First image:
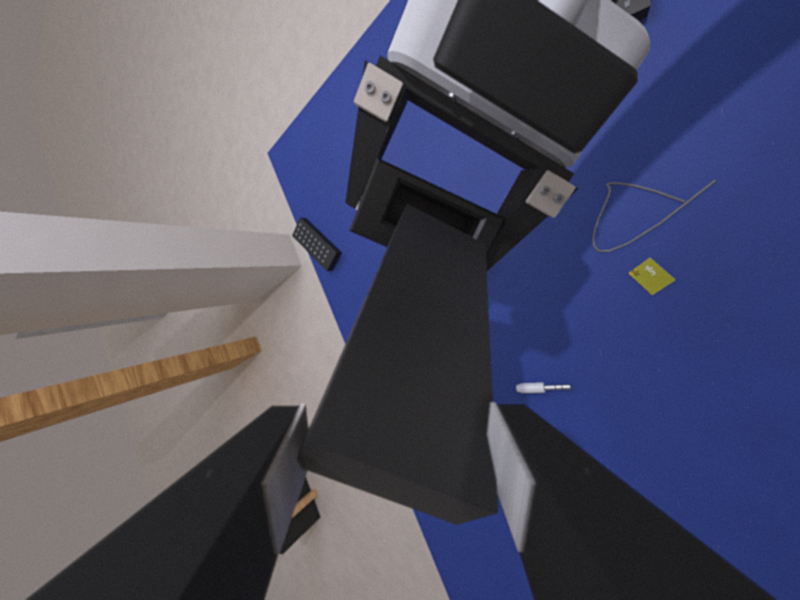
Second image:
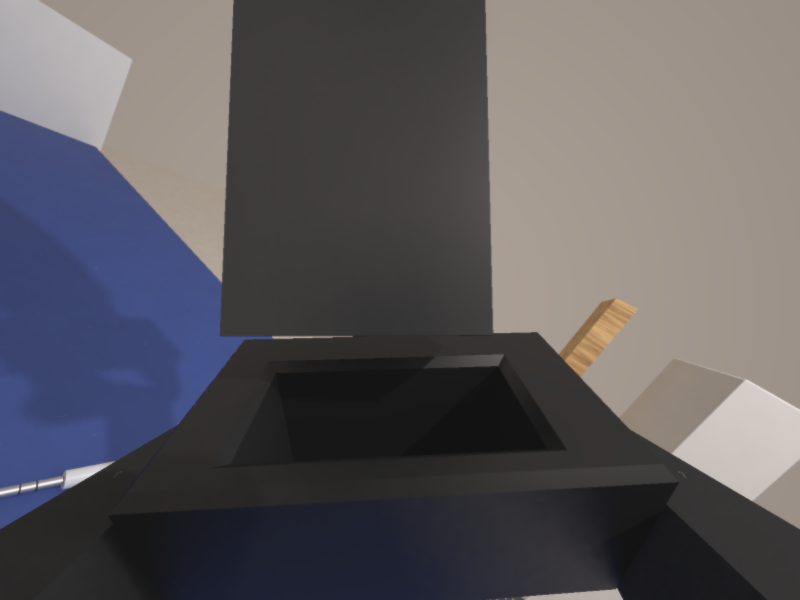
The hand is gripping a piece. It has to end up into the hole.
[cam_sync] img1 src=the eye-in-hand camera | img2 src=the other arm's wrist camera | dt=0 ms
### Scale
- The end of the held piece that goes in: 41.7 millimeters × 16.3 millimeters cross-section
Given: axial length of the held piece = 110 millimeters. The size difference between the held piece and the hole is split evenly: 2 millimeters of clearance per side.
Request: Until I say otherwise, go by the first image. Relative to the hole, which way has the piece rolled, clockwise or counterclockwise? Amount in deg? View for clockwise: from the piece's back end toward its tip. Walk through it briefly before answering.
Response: Across its tip, its midline runs from (400, 218) to (475, 256)
Matched to the hole, that would run from (399, 219) to (476, 254)
So it's rolled about 3° clockwise
So: Clockwise, 3°

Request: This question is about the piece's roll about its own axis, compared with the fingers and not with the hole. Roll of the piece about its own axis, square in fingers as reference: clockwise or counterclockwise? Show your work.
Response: Across its tip, its midline runs from (400, 218) to (475, 256)
Square in the fingers, that would run from (396, 233) to (482, 241)
So it's rolled about 24° clockwise
So: Clockwise

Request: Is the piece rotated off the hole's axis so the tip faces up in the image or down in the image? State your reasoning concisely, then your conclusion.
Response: Tip at (438, 237)
50 mm back along its center line: (426, 304)
If it were straight, that would be at (461, 246)
The difference has a component of 60.9 px down in the image
At about 2.86 px/mm, that's 60.9 / 2.86 = 21.3 mm
Its back end leans asin(21.3 / 50) = 25° that way, so its tip points up in the image
So: Up

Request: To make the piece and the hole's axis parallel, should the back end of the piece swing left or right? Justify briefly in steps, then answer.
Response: Tip at (438, 237)
50 mm back along its center line: (426, 304)
If it were straight, that would be at (461, 246)
The difference has a component of 29.9 px left
At about 2.89 px/mm, that's 29.9 / 2.89 = 10.3 mm
Its back end leans asin(10.3 / 50) = 12° that way, so its tip points right
So: Right

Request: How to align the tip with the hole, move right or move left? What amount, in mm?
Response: Left, 1.7 mm

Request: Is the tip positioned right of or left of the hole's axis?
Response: Right

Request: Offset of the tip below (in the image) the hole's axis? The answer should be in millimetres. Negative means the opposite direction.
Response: +8.1

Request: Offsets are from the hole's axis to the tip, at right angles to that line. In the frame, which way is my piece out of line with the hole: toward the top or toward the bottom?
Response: bottom

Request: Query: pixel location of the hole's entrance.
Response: (433, 220)

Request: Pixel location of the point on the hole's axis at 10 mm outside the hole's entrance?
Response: (436, 220)

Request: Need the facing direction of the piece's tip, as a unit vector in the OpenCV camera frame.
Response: [0.19, -0.64, 0.74]

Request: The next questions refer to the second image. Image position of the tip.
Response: (363, 334)

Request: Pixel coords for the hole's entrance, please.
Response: (391, 397)

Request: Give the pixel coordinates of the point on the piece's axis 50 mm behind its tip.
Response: (365, 71)

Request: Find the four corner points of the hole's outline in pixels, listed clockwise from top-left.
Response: (274, 366), (499, 359), (549, 440), (227, 456)

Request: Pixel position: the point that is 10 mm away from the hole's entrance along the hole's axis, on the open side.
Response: (390, 348)

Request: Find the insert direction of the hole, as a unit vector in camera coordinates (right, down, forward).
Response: [-0.01, 0.91, 0.41]

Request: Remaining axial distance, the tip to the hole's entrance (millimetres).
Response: 8.8 mm

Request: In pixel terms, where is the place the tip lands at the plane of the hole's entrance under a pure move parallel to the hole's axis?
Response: (365, 373)

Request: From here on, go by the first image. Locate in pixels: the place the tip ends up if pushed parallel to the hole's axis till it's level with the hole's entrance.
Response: (436, 236)
